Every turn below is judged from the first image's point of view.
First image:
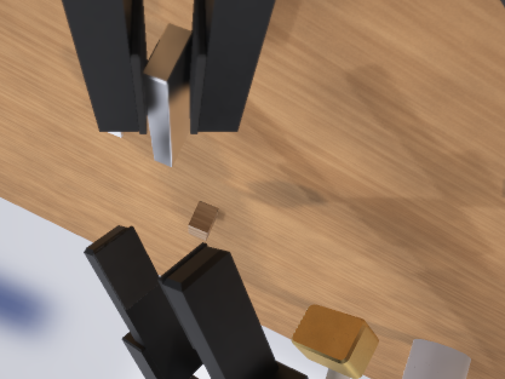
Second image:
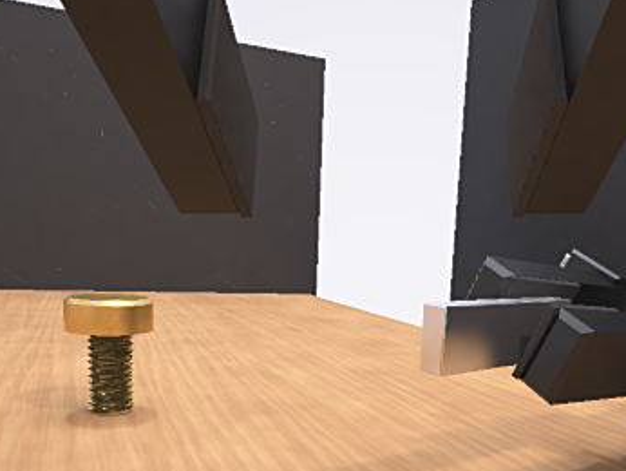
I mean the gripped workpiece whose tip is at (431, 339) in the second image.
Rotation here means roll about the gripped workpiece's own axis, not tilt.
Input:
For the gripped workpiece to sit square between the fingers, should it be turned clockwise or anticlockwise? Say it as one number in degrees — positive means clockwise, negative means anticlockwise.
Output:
-24.4
